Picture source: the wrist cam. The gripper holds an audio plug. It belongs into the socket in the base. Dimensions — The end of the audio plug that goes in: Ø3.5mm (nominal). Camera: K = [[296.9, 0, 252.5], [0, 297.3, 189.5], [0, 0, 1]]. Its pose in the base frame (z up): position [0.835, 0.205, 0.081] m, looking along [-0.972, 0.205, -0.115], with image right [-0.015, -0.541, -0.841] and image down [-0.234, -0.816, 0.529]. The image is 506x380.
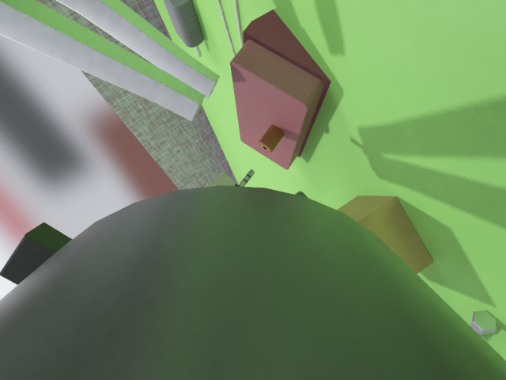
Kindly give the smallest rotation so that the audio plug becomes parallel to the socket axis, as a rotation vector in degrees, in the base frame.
[2, -4, -2]

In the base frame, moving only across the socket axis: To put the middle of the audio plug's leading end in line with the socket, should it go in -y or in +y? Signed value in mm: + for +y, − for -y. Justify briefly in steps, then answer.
Move right ≈ -2.3 mm, along [-0.19, -0.90, -0.39]
Move away from the camera ≈ 10.8 mm, along [-0.98, 0.17, 0.07]
y: -2.3 × -0.9 + 10.8 × 0.17 = 3.9 mm
=> 3.9

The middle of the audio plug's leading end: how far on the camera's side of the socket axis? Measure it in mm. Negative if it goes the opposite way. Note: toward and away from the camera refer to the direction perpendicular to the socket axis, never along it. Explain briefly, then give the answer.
Tip at (252, 170), socket at (264, 147)
Gap along the axis ≈ 20.1 mm
Pushed straight in, it lands at (270, 145)
Its miss has a component of 5.5 px toward the camera
Scale that way ≈ 0.51 px/mm
Offset = 5.5 / 0.51 = 10.8 mm
=> 10.8

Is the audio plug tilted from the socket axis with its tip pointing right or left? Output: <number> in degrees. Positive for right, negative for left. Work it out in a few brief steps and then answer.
Tip at (252, 170)
10 mm back along its center line: (243, 183)
If it were straight, that would be at (243, 183)
The difference has a component of 0.6 px left
At about 1.64 px/mm, that's 0.6 / 1.64 = 0.4 mm
Its tail end leans asin(0.4 / 10) = 2° that way, so its tip points right
=> 2

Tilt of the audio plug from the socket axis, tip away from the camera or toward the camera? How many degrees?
Unclear from this view: probably between 29° toward and 11° away. I'd look again from closer, or from another side.

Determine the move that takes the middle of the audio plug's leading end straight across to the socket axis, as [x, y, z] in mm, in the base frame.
[-10.1, 3.9, 1.7]
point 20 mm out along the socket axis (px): (247, 171)
